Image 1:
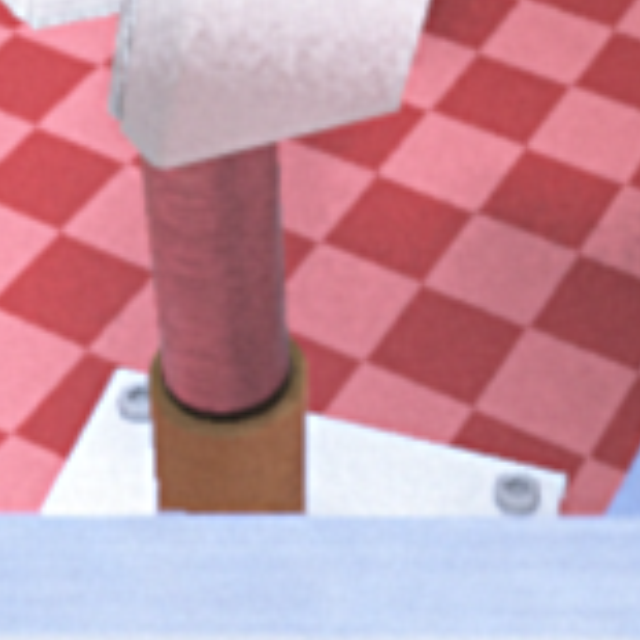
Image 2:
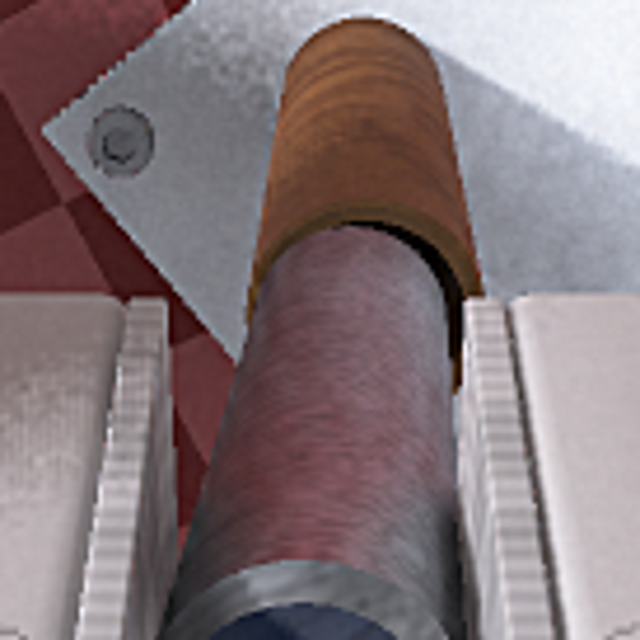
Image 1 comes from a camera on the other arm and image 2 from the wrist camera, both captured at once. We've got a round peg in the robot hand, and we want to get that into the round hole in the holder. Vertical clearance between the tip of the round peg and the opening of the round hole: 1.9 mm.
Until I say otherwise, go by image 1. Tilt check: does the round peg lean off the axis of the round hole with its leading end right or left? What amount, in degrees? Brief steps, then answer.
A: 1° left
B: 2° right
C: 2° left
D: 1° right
Leading end at (226,367)
20 mm back along its center line: (214,220)
If it were straight, that would be at (221,212)
The difference has a component of 7.0 px left
At about 11.27 px/mm, that's 7.0 / 11.27 = 0.6 mm
Its back end leans asin(0.6 / 20) = 2° that way, so its leading end points right
Answer: B
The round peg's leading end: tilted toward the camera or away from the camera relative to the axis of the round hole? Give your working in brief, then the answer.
Leading end at (226,367)
20 mm back along its center line: (214,220)
If it were straight, that would be at (221,212)
The difference has a component of 7.4 px toward the camera
At about 7.78 px/mm, that's 7.4 / 7.78 = 1.0 mm
Its back end leans asin(1.0 / 20) = 3° that way, so its leading end points away from the camera
Answer: Away
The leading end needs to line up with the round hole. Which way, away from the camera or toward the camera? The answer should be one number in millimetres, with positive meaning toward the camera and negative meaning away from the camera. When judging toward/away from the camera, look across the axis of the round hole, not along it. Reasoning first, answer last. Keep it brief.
Image 1: leading end at (226,367), round hole at (228,372)
Image 2: leading end at (351,318), round hole at (366,320)
Let g be the gap along the axis, d the offset away from image 1's camera, and s the offset to the right in image 1
s ≈ -0.1 mm
In image 1 it looks 0.4 mm out along the axis: 0.68 g + 0.74 d = 0.4
In image 2 it looks -0.9 mm across the axis (right is positive): 0.86 d - 0.52 s = -0.9
Solving: g = 1.8 mm, d = -1.1 mm
Answer: -1.1
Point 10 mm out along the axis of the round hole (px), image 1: (225,298)
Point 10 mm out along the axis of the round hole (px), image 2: (366,369)
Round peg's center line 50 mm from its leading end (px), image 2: (316,622)
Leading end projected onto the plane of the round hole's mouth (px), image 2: (351,309)
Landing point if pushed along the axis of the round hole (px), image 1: (227,381)
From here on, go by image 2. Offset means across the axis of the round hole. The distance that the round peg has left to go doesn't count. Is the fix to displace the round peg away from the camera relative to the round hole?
Yes
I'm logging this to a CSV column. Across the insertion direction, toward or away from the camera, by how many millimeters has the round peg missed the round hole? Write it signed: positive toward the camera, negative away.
0.7
